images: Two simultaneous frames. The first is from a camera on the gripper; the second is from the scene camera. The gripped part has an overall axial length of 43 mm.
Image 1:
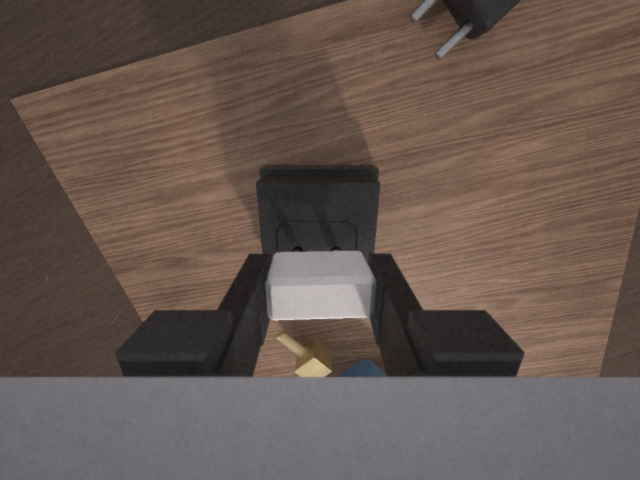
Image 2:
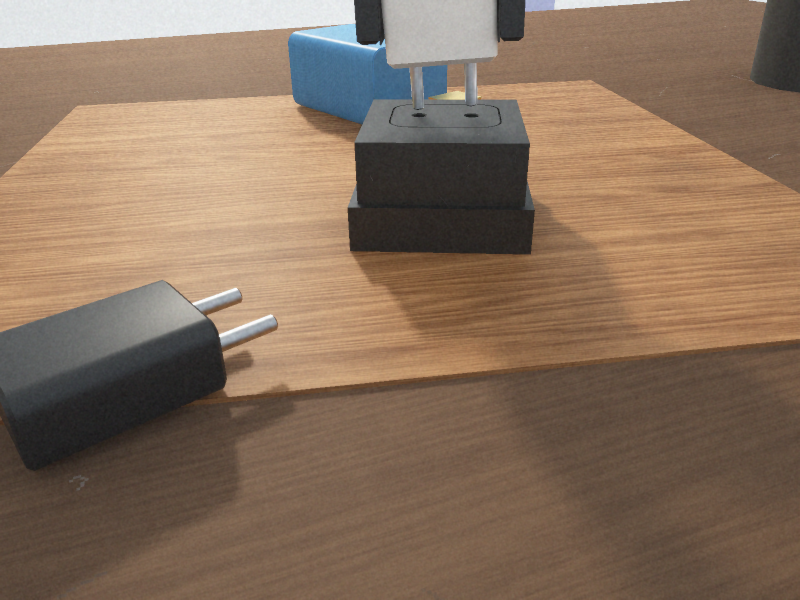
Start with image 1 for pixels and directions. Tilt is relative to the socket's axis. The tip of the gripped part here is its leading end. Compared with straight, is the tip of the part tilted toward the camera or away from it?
The tip is tilted 4.2° away from the camera.

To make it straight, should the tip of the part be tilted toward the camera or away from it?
The tip should be tilted 4.2° toward the camera.

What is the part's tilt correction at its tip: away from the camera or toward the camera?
The tip needs 4.2° toward the camera.

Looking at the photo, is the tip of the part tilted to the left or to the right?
To the left.

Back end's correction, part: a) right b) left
b

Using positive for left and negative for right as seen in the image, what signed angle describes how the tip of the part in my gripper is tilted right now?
3.7°
